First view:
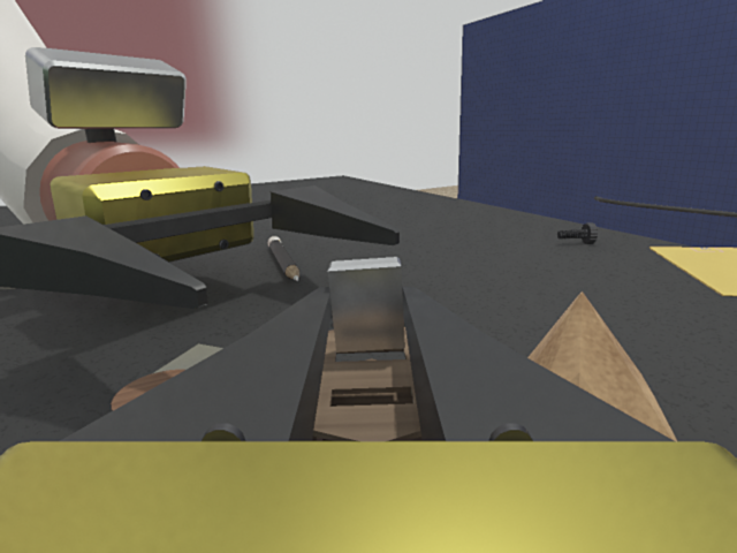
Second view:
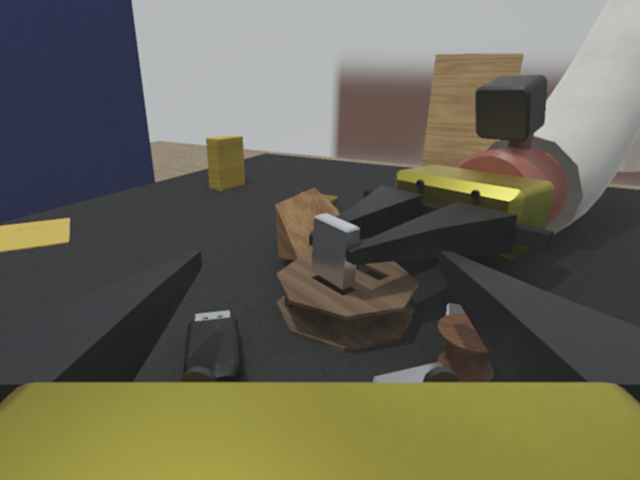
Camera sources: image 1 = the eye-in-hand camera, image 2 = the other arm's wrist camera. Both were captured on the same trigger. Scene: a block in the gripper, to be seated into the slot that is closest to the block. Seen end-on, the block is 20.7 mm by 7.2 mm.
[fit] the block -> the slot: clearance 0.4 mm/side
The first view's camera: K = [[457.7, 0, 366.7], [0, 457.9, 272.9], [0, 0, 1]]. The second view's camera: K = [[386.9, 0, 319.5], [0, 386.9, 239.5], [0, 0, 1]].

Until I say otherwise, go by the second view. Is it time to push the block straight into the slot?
Yes. It's lined up and straight, so guide it straight in.
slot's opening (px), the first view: [370, 354]
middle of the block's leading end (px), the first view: [370, 347]
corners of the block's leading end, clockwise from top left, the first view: [340, 345], [401, 341], [402, 349], [339, 353]
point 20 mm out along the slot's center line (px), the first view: [368, 293]
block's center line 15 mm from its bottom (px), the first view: [367, 301]
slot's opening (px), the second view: [332, 283]
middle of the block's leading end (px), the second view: [332, 279]
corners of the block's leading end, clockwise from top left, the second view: [313, 272], [322, 269], [351, 286], [342, 289]
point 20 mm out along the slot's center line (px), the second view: [334, 241]
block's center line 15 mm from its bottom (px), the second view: [334, 248]
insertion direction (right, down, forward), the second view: [-0.03, 0.93, 0.36]
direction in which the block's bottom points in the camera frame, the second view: [-0.05, 0.92, 0.39]
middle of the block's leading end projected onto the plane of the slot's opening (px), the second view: [332, 283]
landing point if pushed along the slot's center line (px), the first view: [371, 353]
